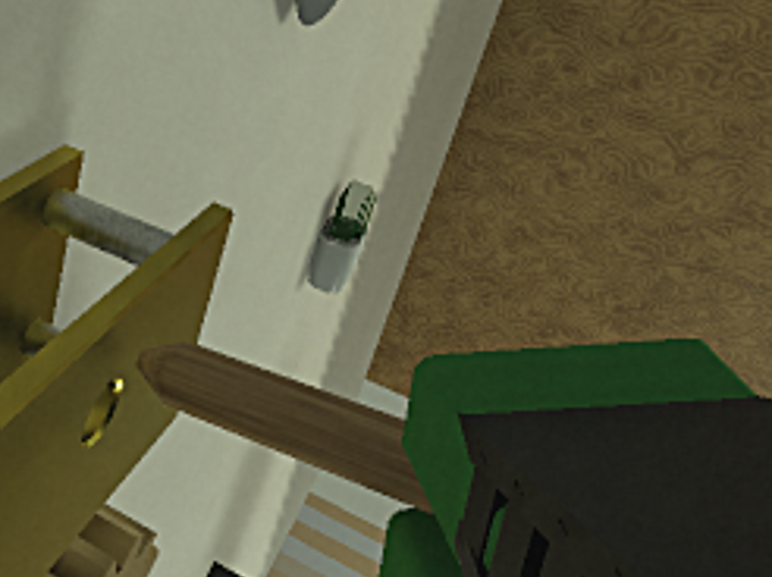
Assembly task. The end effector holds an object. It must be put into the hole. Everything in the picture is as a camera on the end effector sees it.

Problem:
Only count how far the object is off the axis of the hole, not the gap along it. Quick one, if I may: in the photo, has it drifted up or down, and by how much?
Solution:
Up, 6 mm

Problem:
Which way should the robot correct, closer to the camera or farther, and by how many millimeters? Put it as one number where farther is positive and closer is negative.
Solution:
+2 mm

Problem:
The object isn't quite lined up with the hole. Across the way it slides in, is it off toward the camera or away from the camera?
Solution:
toward

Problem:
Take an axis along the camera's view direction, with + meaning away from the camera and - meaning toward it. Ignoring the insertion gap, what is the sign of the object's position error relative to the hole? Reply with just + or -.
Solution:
-

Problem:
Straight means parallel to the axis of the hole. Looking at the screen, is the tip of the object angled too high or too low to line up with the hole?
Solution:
Too low

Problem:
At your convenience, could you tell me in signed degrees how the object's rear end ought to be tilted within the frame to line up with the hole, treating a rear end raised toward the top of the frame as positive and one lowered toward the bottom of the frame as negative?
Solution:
-4°

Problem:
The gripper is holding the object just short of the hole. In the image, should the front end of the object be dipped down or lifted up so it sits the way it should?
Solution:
up

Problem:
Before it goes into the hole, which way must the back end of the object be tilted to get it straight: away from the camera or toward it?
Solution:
The back end must be tilted 8° away from the camera.
